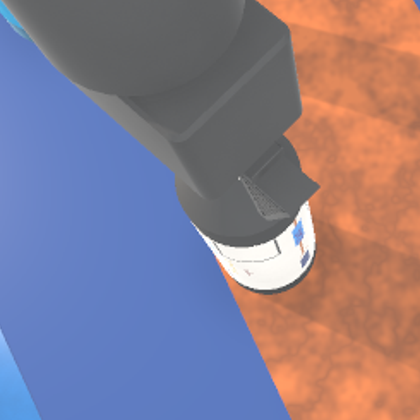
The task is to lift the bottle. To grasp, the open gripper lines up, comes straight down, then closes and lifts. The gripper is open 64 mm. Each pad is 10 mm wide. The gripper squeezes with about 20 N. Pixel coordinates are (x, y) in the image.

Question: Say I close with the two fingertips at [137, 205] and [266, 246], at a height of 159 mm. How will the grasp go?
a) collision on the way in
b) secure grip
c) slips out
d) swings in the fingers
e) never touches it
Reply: e
